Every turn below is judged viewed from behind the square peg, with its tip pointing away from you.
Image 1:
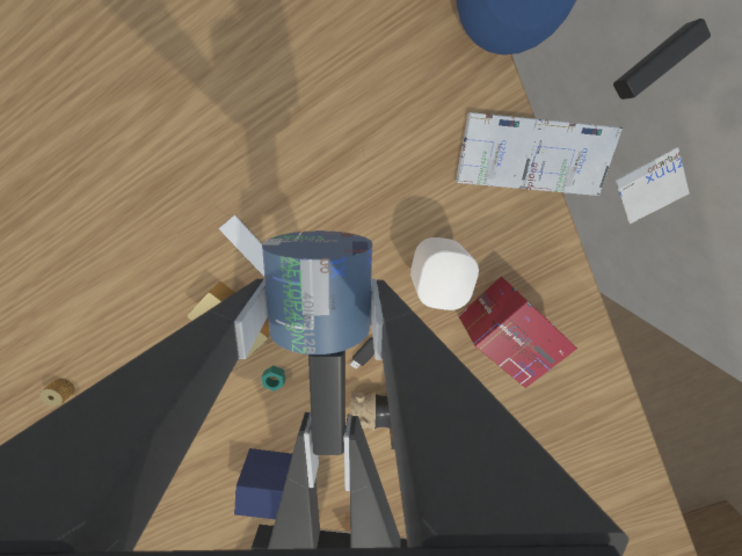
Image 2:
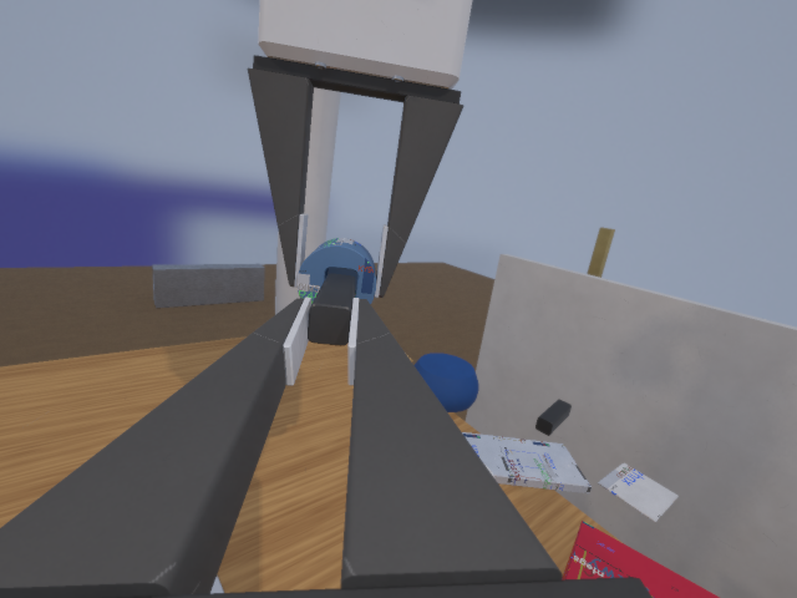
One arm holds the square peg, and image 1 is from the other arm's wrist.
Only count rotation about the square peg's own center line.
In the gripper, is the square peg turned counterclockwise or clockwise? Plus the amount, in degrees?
clockwise, 6°

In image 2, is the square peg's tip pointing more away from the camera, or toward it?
away

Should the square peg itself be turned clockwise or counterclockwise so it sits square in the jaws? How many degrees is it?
counterclockwise, 6°
